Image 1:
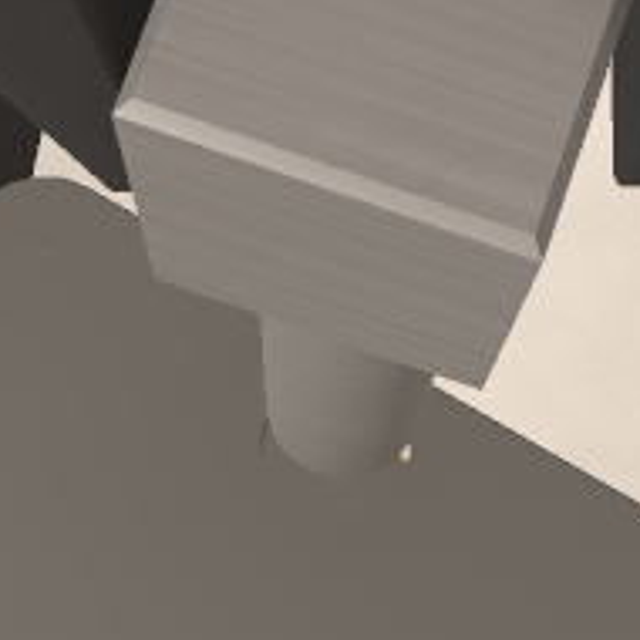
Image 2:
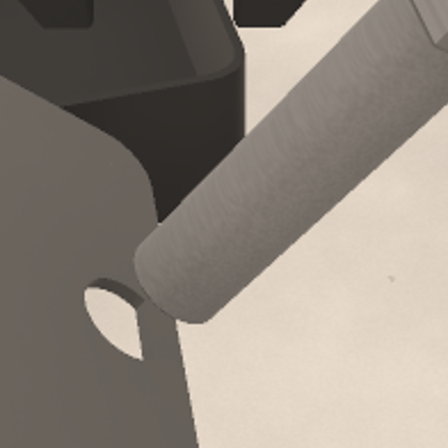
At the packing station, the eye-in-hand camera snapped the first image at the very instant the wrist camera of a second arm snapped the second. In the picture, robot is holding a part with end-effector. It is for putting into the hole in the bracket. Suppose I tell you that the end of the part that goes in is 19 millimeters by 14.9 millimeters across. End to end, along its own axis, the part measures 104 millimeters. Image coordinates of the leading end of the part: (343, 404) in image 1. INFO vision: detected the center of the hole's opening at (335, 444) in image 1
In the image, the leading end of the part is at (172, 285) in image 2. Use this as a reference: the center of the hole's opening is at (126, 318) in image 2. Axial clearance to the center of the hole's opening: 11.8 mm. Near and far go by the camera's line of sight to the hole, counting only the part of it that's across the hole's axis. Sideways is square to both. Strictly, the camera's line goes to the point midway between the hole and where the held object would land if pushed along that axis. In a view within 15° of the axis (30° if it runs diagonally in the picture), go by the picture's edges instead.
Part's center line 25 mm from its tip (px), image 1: (350, 348)
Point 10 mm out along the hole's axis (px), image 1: (333, 420)
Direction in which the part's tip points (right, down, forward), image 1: [-0.04, 0.12, 0.99]
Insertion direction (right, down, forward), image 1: [0.01, 0.20, 0.98]
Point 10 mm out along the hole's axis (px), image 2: (158, 286)
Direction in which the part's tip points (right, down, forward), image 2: [-0.57, 0.54, 0.62]
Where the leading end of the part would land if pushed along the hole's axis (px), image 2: (134, 323)
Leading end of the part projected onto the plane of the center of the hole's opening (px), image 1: (344, 433)
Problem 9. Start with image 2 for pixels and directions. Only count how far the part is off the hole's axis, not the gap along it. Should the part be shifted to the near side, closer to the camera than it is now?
Yes
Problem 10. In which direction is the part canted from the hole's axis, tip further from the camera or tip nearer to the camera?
Further
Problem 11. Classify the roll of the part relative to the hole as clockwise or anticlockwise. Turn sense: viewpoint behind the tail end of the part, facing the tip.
Anticlockwise
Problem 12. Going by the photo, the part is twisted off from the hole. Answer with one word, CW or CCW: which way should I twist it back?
CW
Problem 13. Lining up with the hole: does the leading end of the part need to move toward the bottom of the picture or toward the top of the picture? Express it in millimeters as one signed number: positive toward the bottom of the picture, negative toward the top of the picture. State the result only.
-1.7
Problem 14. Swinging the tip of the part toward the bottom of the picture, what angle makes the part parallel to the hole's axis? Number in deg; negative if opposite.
1
